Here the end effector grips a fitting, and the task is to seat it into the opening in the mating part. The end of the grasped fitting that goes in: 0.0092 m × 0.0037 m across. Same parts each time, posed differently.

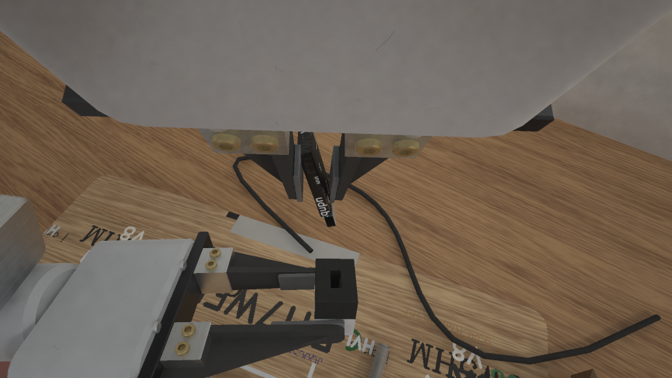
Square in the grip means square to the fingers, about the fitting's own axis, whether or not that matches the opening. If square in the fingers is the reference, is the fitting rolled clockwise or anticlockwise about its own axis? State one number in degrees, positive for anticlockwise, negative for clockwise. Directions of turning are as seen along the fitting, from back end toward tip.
+1
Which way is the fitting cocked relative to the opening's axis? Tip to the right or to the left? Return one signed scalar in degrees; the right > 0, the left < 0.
+14
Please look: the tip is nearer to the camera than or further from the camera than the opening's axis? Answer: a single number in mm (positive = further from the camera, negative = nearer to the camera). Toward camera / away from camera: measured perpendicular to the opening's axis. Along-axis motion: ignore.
+12
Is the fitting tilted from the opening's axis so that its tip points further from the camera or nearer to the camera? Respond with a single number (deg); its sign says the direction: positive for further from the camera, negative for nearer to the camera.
+9
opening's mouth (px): (335, 278)
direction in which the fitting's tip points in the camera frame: [0.20, 0.67, 0.71]
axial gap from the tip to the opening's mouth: 25 mm

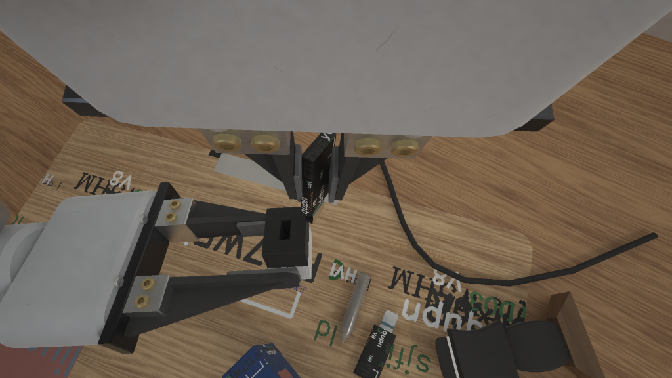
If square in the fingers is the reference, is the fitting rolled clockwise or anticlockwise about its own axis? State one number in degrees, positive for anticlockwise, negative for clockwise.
-30
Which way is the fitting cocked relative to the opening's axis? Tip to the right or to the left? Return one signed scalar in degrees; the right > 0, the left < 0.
-7
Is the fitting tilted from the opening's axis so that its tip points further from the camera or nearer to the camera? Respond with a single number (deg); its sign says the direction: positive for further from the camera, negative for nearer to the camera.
+3
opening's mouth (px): (284, 228)
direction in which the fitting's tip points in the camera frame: [-0.09, 0.60, 0.79]
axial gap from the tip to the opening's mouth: 4 mm

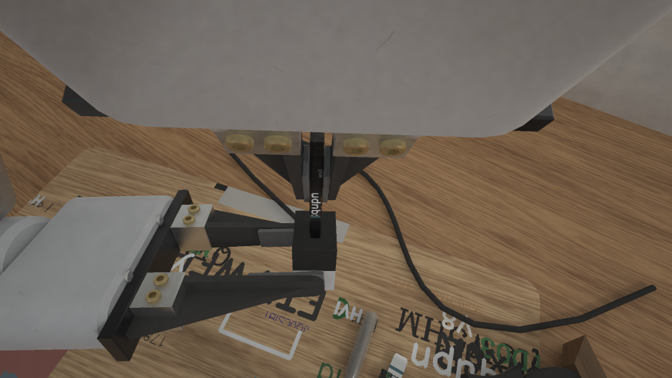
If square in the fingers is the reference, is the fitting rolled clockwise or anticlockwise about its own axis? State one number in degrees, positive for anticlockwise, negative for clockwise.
0
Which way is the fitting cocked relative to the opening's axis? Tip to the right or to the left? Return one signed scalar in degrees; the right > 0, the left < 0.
0
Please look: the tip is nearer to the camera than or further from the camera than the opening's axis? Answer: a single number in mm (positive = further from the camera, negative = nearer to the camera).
0
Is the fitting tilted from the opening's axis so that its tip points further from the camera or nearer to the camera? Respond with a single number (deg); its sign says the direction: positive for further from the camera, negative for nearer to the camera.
0
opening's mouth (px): (315, 228)
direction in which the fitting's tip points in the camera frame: [-0.05, 0.78, 0.62]
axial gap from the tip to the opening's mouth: 3 mm
